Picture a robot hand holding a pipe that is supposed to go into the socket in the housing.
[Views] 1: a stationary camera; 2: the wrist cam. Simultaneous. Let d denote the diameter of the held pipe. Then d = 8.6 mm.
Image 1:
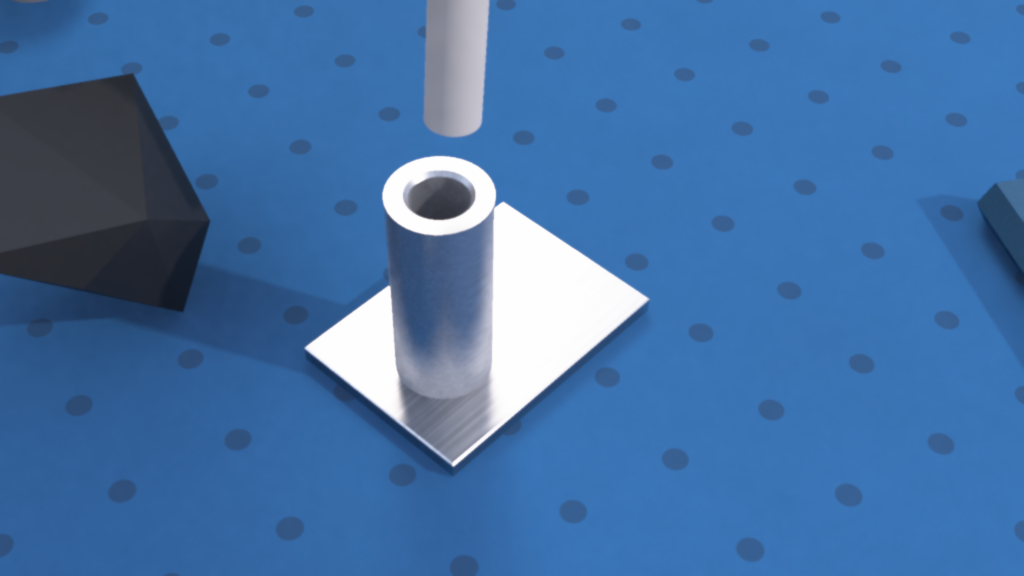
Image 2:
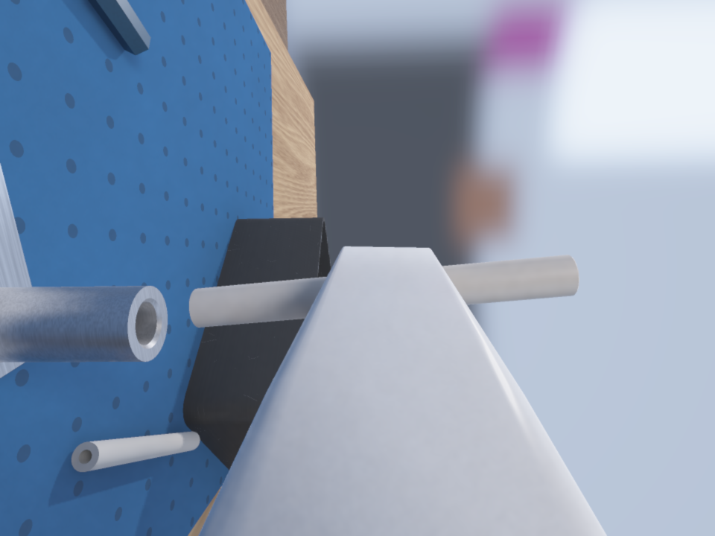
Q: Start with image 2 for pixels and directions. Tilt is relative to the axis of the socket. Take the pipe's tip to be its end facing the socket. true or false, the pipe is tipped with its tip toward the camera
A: false

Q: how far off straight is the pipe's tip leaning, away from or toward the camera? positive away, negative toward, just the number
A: +3°

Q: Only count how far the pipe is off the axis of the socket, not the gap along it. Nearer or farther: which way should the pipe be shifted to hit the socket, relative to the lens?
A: Farther

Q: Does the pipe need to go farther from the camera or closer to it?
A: Farther from the camera, by 2 mm.

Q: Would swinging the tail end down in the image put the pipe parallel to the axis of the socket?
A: Yes

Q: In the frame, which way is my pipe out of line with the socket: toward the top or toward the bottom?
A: top

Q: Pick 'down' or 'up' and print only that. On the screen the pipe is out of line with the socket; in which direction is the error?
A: up
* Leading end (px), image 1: x=452, y=119
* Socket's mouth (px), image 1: x=439, y=194
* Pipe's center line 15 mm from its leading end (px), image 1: x=456, y=33
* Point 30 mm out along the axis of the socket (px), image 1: x=434, y=36
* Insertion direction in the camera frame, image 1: [-0.02, 0.68, 0.74]
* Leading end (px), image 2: x=198, y=307
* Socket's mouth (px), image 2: x=149, y=323
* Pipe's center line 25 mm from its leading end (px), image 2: x=309, y=298
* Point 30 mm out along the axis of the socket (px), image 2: x=280, y=322
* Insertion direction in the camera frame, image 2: [-1.00, 0.01, 0.04]
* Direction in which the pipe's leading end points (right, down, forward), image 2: [-0.99, 0.09, 0.08]
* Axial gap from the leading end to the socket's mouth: 12 mm
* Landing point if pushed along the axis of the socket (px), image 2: x=144, y=308
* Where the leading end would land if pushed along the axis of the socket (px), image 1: x=453, y=179

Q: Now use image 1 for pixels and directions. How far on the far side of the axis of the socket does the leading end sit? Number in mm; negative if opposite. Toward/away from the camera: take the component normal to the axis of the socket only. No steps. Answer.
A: 3

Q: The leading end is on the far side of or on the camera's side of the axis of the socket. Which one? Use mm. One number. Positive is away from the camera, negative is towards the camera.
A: 3

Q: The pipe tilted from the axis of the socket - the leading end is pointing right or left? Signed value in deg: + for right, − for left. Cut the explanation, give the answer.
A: -3

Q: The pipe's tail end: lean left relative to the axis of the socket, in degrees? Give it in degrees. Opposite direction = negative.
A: -3

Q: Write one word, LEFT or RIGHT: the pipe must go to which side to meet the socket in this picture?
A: LEFT

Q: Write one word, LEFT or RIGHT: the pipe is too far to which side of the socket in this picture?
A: RIGHT
